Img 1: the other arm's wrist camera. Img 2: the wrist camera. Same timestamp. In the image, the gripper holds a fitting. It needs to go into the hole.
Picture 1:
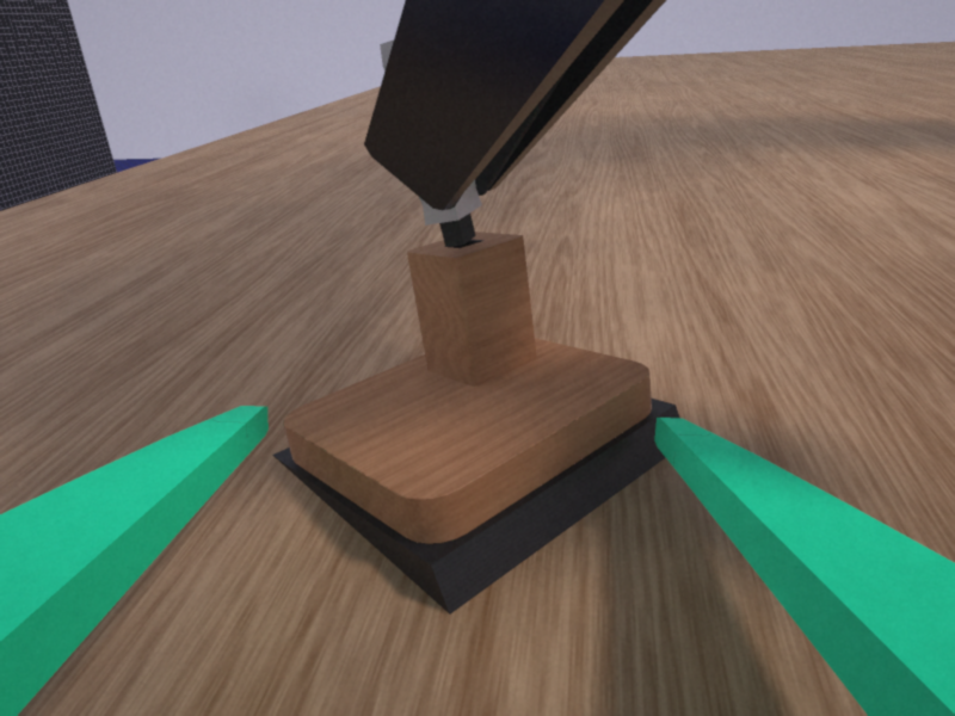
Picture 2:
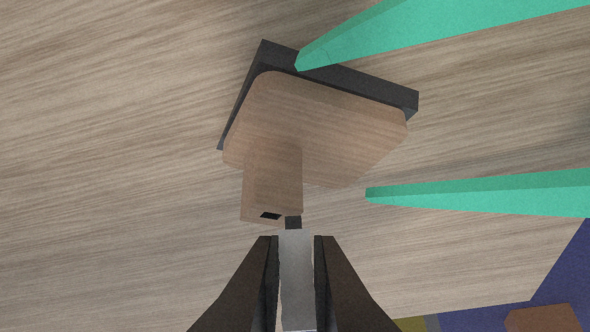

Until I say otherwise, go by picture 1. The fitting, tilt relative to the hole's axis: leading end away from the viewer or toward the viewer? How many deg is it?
0°
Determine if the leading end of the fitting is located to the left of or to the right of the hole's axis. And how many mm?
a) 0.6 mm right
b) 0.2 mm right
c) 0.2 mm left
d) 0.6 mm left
d
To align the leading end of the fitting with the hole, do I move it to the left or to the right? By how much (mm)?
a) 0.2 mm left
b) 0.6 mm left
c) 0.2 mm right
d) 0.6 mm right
d
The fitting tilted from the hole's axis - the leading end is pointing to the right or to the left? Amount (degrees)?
6° right
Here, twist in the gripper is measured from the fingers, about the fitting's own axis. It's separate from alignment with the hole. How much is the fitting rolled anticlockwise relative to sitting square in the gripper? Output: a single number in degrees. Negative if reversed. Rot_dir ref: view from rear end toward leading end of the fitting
0
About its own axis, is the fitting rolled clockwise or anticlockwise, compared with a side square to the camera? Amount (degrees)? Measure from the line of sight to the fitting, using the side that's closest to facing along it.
28° clockwise
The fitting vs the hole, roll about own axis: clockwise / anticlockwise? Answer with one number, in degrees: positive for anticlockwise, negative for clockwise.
25
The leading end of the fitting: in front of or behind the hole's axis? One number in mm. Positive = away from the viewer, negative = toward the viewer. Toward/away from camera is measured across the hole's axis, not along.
-8.2
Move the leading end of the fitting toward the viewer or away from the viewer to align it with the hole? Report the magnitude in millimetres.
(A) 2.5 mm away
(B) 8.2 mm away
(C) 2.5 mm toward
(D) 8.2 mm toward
B
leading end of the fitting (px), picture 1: (461, 241)
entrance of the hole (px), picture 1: (464, 243)
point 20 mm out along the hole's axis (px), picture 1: (449, 138)
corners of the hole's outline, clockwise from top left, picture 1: (445, 246), (469, 239), (484, 240), (460, 248)
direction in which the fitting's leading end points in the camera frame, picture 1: [0.23, 0.90, 0.36]
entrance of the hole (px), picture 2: (270, 215)
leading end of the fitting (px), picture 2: (292, 217)
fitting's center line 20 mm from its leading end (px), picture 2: (296, 278)
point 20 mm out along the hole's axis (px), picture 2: (269, 273)
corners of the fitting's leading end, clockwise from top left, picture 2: (284, 216), (301, 215), (301, 219), (284, 220)
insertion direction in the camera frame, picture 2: [0.00, -0.86, 0.52]
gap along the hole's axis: 2.1 mm
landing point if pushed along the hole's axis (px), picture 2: (292, 211)
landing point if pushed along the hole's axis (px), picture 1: (462, 252)
